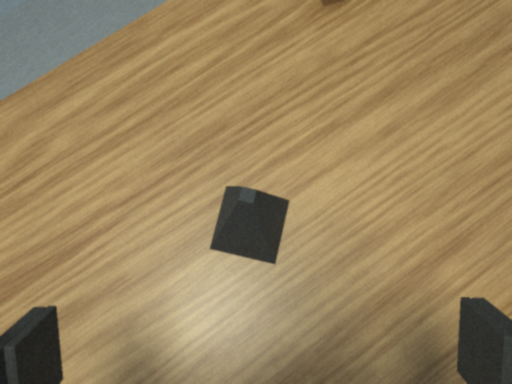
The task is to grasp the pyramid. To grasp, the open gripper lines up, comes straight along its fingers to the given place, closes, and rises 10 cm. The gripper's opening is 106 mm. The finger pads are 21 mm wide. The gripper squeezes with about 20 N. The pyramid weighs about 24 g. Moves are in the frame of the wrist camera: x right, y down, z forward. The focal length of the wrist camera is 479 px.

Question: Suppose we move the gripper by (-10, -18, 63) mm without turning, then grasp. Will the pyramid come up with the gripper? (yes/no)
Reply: no

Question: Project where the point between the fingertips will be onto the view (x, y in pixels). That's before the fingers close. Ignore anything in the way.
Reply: (234, 244)

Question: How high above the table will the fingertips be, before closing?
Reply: 51 mm

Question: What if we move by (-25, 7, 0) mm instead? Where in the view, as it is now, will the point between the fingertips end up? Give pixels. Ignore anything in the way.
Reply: (164, 365)
